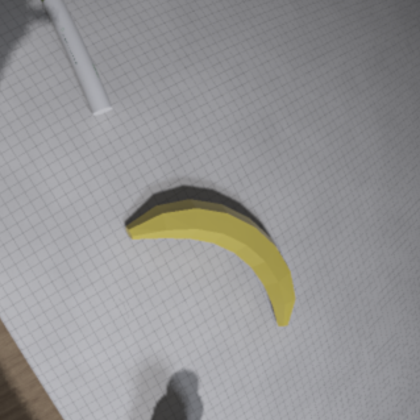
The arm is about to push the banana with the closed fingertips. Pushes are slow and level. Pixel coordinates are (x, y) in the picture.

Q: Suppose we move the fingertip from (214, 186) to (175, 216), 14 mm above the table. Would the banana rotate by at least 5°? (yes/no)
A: yes
